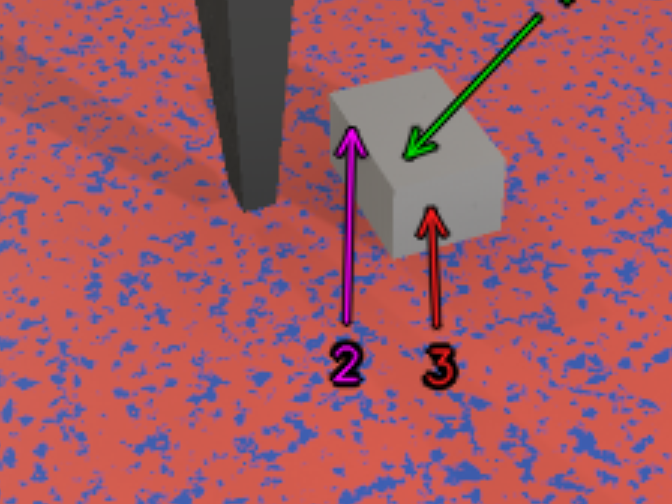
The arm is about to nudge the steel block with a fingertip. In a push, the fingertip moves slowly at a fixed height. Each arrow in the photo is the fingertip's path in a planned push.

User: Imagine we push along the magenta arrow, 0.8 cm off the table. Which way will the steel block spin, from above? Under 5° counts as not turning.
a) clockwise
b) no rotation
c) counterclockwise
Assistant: a
